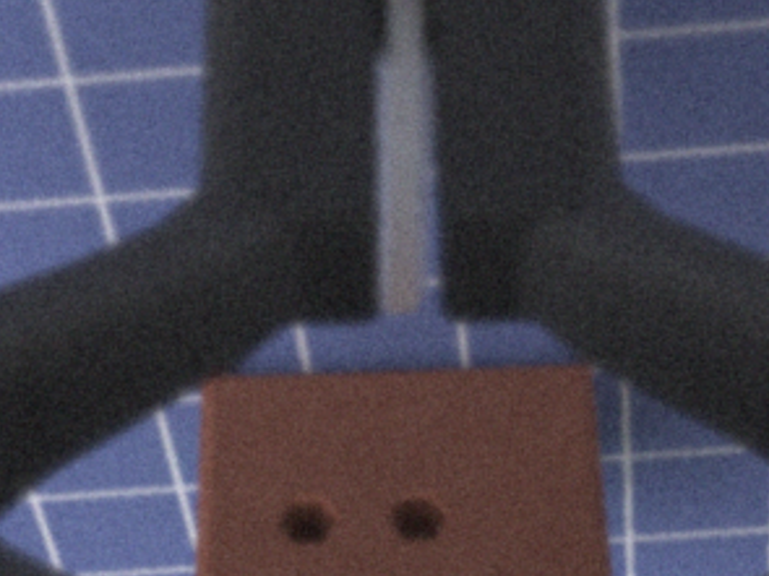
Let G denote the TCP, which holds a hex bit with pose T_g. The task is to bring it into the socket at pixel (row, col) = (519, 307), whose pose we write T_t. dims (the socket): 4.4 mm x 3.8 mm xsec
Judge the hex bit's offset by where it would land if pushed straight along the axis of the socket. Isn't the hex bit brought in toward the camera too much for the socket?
No
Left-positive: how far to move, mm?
7.8 mm
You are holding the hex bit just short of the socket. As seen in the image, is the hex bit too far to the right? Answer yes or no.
Yes
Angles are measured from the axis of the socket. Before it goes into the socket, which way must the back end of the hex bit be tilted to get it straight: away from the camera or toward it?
The back end must be tilted 9° away from the camera.
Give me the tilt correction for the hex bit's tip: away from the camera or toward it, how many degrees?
Toward the camera, 9°
